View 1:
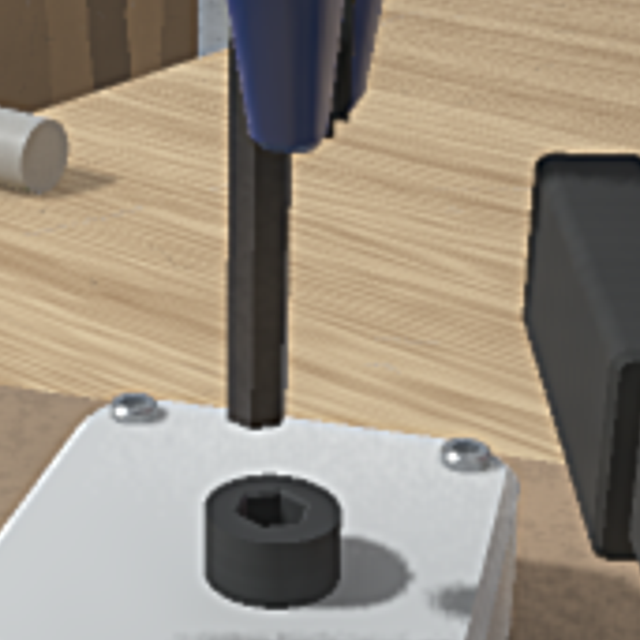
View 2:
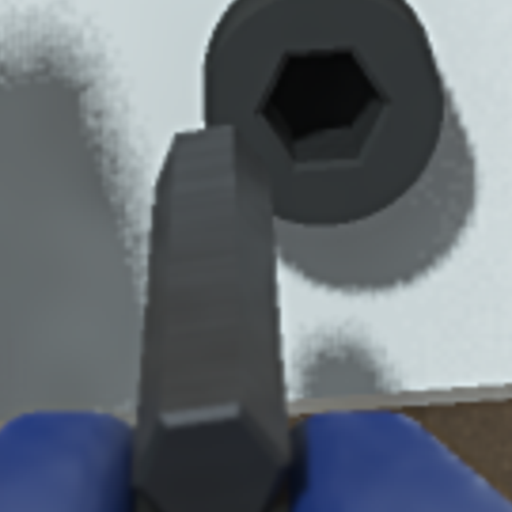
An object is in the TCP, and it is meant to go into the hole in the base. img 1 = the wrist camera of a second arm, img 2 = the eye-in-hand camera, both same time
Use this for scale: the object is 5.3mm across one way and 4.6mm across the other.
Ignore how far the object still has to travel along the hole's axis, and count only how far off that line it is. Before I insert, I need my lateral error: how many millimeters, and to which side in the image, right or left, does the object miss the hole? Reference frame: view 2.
5.5 mm, left
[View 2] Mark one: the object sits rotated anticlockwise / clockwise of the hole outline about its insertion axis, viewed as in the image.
anticlockwise
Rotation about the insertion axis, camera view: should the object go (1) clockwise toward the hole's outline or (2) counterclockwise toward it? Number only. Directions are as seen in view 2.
1
